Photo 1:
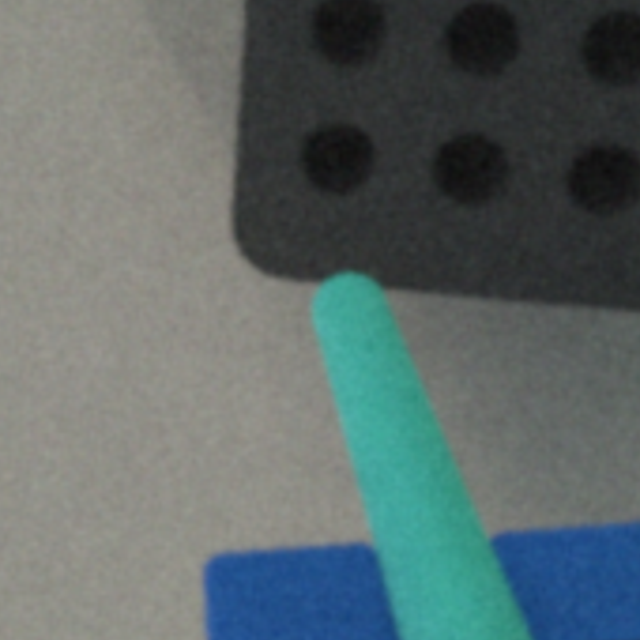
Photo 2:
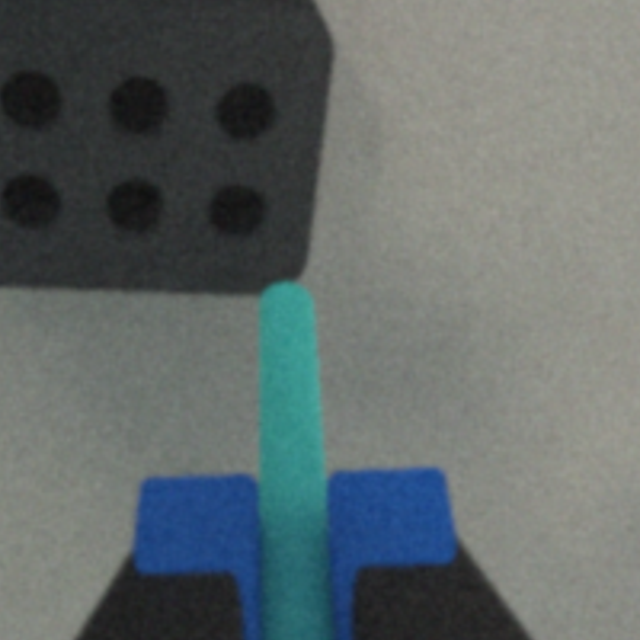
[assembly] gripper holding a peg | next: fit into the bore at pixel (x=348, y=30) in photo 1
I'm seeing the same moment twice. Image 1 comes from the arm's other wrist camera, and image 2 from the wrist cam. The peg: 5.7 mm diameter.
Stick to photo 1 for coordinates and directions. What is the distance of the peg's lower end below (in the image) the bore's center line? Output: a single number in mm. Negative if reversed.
13

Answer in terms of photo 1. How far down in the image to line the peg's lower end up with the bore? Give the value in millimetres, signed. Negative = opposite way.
-13

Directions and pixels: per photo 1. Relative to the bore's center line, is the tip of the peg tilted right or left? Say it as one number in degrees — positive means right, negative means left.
-6.5

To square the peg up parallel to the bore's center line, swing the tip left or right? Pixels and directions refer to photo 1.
right

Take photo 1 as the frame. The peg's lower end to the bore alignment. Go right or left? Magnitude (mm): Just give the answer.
left, 1 mm

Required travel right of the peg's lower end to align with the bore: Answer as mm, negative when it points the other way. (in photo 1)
-1

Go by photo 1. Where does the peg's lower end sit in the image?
(349, 308)

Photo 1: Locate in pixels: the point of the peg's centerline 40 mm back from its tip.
(433, 550)

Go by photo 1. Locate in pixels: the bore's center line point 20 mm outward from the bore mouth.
(347, 64)

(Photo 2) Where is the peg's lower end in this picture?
(286, 306)

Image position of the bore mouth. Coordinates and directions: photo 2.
(236, 212)

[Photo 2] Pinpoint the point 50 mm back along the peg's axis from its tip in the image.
(297, 629)

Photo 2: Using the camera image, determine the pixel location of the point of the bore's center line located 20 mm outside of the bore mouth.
(252, 278)

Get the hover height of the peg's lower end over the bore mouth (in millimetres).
52 mm

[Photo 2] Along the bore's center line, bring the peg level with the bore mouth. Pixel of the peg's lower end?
(235, 121)

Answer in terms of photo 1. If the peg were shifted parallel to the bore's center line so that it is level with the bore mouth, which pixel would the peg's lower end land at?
(351, 151)
